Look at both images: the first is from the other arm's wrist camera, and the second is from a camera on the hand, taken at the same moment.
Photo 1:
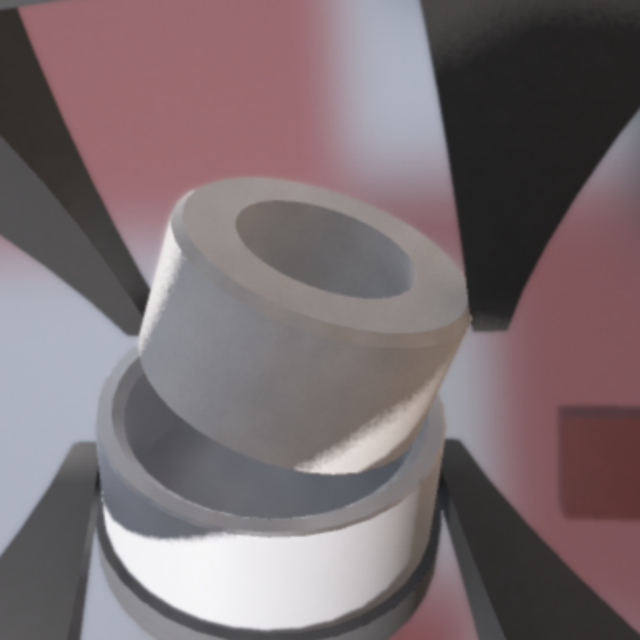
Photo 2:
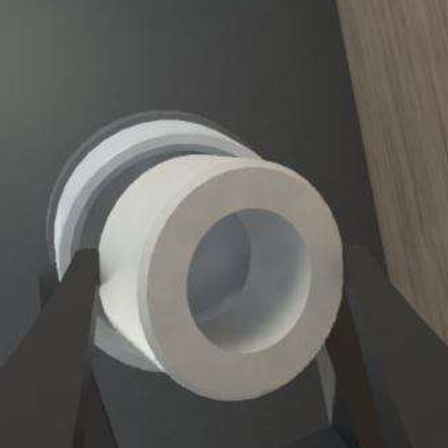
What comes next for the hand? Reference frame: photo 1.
Tilt the grasped bushing's back end 15 degrees left and 3 degrees to the near side, pivoting on its leading end. Shift the grasped bushing 1.6 mm left. Then push it straight in.
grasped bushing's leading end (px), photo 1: [280, 370]
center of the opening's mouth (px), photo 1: [268, 401]
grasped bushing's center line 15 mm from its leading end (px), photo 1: [315, 276]
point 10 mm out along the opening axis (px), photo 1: [269, 342]
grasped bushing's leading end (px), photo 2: [196, 259]
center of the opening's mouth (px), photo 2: [183, 254]
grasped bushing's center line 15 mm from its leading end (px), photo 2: [237, 275]
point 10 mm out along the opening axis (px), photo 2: [194, 270]
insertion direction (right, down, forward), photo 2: [-0.19, -0.10, 0.98]
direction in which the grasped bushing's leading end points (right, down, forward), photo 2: [-0.42, 0.01, 0.91]
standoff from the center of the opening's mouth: 5.3 mm
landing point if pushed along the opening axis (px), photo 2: [190, 251]
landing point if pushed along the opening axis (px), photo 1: [280, 401]
